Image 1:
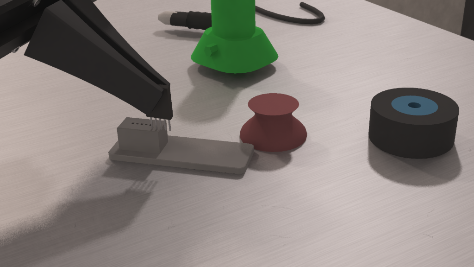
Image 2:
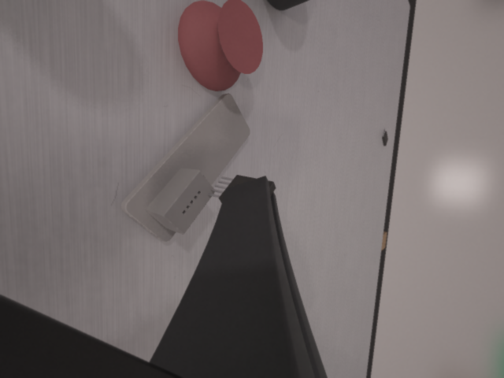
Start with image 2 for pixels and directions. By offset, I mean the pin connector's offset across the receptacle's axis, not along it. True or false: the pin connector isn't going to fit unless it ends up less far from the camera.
True
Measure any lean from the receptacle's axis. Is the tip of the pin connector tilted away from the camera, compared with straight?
No
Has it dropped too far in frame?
No
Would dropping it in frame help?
Yes
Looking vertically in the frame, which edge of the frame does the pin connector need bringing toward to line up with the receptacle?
The bottom edge
